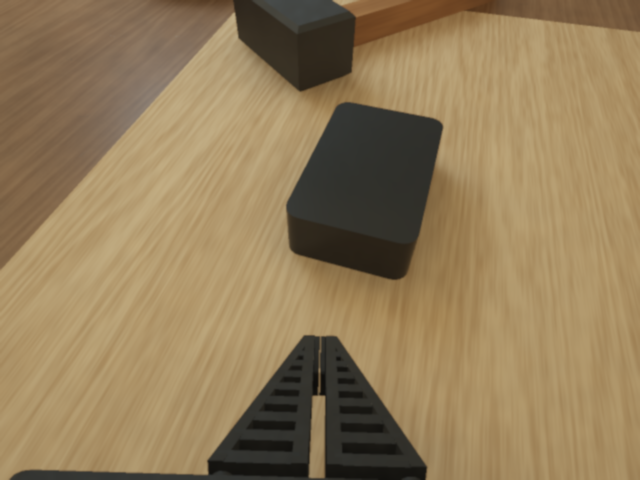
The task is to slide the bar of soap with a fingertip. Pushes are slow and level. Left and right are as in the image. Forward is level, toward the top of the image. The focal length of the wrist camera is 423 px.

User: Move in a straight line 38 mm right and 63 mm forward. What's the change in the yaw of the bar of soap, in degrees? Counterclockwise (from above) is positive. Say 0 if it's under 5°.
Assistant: 19

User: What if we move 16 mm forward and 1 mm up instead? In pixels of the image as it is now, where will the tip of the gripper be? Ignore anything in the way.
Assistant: (320, 305)
